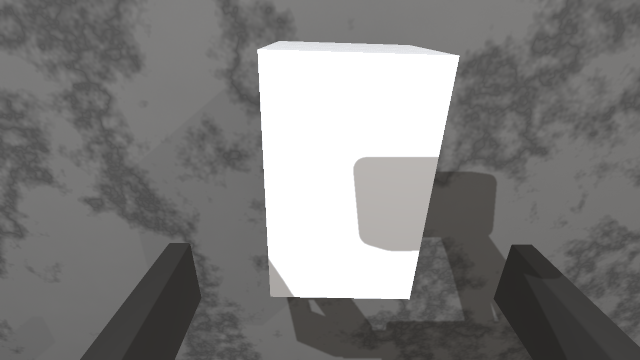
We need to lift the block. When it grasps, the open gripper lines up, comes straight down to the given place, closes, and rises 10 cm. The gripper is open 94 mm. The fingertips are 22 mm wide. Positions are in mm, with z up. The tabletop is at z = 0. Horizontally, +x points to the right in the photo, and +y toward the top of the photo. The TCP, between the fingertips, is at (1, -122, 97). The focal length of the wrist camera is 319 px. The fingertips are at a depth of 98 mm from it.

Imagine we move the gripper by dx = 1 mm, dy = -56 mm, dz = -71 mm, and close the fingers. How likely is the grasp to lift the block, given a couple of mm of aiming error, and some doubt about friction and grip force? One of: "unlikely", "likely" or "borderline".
borderline
